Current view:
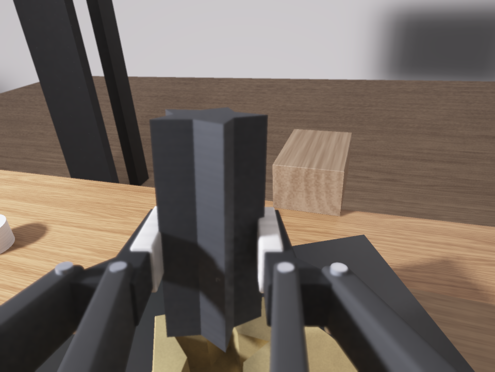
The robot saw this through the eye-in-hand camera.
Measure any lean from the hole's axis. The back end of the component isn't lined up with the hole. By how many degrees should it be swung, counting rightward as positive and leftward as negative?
-5°

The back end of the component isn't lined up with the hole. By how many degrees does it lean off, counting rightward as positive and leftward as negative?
+5°

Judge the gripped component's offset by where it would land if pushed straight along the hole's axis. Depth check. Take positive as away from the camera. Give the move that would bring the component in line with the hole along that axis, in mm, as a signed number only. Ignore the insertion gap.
-8.3

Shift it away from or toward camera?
Toward

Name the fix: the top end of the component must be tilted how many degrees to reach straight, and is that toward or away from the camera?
8 degrees toward the camera

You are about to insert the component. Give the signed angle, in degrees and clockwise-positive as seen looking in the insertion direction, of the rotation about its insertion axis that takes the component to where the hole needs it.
-10°

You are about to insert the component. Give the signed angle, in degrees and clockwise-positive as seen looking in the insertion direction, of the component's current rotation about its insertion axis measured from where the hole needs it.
+10°

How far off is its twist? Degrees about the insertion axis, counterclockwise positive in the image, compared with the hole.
-10
